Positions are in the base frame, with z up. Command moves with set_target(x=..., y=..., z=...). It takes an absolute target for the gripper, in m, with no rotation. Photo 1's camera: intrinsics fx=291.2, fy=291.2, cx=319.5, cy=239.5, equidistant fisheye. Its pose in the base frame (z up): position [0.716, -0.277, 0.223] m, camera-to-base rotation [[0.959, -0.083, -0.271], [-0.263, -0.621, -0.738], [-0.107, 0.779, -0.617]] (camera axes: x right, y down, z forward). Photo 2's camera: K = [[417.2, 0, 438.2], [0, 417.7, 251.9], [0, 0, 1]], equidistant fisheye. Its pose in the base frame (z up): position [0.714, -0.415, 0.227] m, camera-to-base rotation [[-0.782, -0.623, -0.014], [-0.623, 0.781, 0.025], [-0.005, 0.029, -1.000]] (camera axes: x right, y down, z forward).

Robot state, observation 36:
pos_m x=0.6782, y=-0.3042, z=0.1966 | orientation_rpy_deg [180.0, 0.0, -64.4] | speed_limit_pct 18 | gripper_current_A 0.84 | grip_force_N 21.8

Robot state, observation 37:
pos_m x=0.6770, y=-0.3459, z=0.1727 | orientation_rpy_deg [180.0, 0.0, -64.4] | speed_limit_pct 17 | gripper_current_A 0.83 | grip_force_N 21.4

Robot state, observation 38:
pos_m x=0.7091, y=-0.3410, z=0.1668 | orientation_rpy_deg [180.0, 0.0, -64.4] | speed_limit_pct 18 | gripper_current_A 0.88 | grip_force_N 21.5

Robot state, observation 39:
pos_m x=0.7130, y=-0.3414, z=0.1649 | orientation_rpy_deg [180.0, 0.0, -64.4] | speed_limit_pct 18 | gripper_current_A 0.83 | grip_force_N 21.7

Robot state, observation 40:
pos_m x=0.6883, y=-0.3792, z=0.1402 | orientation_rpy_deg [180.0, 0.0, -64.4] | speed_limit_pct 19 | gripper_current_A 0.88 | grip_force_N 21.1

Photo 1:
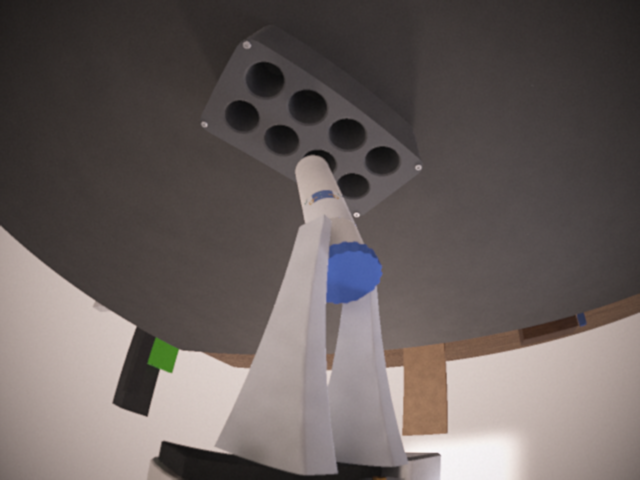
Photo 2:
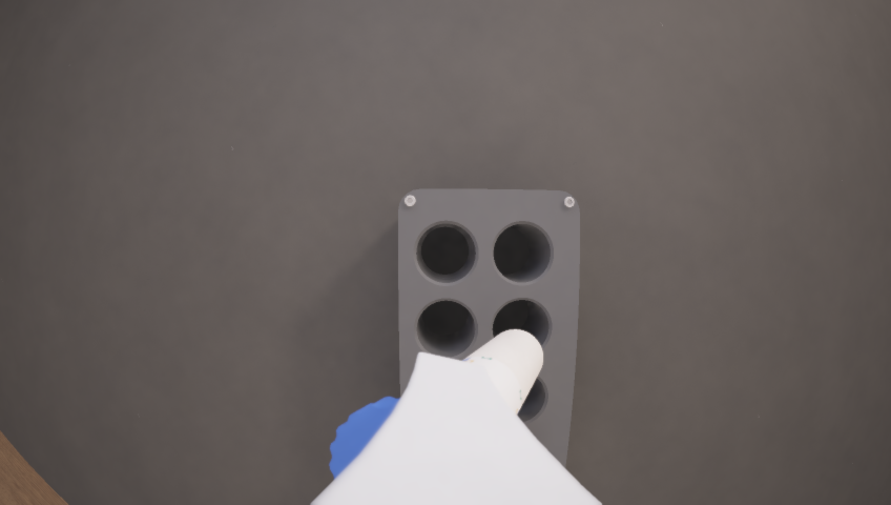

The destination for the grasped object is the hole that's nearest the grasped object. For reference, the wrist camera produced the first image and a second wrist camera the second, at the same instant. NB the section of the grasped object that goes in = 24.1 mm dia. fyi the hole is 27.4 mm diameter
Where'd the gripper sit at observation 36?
x=0.6782, y=-0.3042, z=0.1966
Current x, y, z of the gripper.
x=0.6883, y=-0.3792, z=0.1402
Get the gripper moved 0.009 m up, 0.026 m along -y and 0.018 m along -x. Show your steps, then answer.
Now at x=0.6883, y=-0.3792, z=0.1402
Move by x=-0.0180, y=-0.0260, z=0.0090
x: 0.6883 - 0.0180 = 0.6703
y: -0.3792 - 0.0260 = -0.4052
z: 0.1402 + 0.0090 = 0.1492
Answer: set_target(x=0.6703, y=-0.4052, z=0.1492)
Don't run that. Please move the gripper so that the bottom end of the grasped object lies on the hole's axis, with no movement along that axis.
set_target(x=0.6881, y=-0.3891, z=0.1402)
